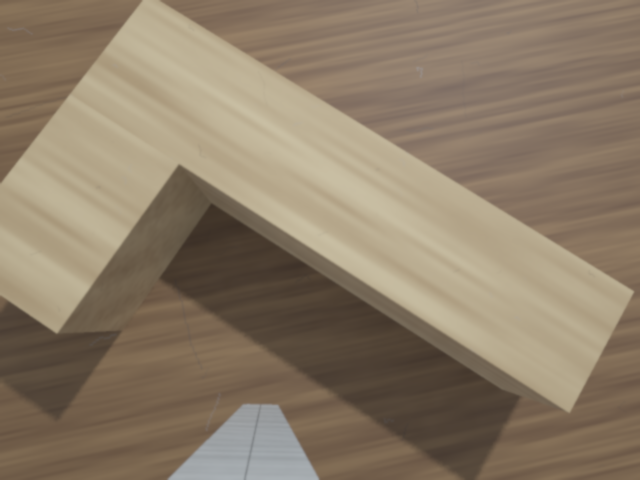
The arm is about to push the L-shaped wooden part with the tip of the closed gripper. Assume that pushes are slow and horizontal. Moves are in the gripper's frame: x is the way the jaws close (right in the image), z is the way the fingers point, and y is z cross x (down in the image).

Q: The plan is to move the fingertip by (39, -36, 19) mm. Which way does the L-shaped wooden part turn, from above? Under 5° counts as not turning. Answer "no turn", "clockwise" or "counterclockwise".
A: counterclockwise
